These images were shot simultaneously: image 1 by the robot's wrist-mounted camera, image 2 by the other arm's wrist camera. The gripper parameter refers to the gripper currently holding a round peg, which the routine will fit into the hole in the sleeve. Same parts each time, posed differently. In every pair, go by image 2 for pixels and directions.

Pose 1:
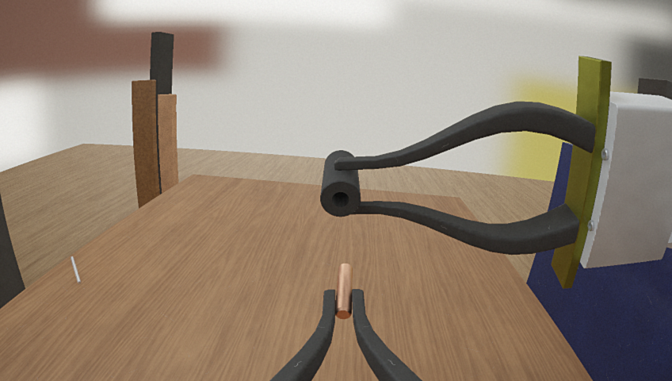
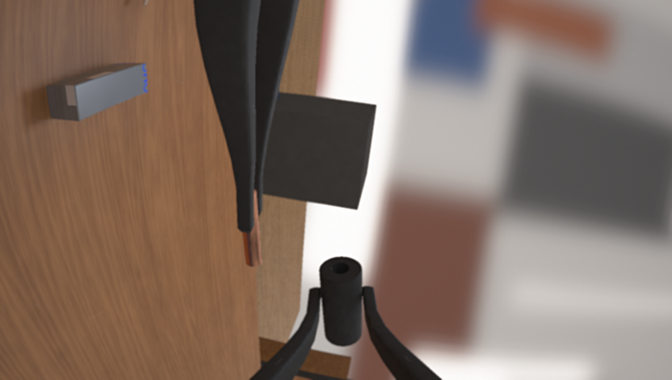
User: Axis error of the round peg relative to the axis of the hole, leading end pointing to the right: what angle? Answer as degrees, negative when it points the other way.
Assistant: -5
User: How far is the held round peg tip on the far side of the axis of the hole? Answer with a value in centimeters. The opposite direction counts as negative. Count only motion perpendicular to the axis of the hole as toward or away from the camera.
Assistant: 0.70
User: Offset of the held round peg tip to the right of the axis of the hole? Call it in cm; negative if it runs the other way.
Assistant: -3.36
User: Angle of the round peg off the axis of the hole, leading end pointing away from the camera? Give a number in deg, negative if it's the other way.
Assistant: -1
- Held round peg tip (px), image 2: [253, 263]
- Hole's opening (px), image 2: [340, 268]
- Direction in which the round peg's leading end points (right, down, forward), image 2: [-0.04, 0.91, 0.42]

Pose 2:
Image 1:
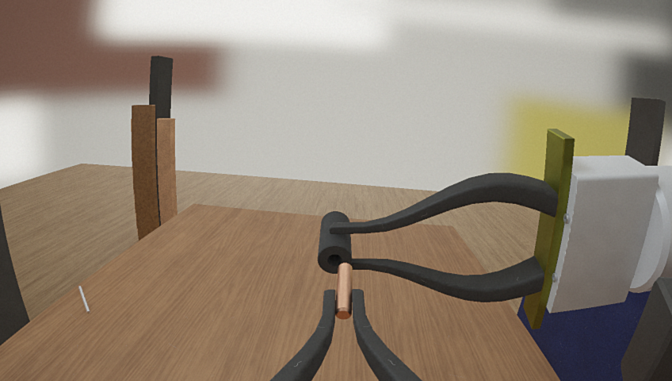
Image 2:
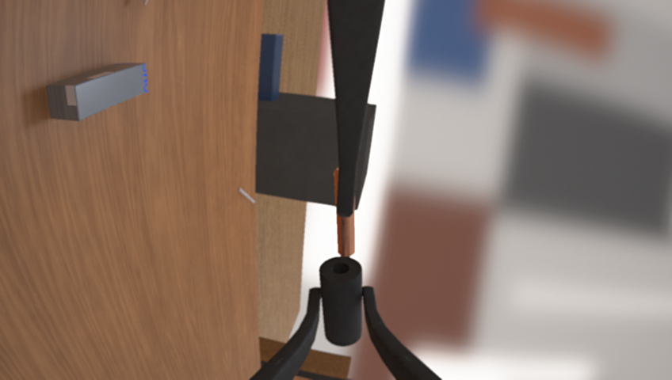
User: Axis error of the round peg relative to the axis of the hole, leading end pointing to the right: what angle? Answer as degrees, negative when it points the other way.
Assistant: 0
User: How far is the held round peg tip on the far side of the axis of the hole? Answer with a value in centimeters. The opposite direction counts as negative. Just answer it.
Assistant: -0.52
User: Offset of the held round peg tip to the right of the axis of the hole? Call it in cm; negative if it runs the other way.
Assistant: 0.24
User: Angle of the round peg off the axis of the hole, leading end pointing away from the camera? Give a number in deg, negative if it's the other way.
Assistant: -2
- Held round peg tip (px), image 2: [346, 253]
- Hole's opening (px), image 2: [340, 268]
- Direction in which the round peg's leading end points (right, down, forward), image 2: [0.04, 0.91, 0.41]
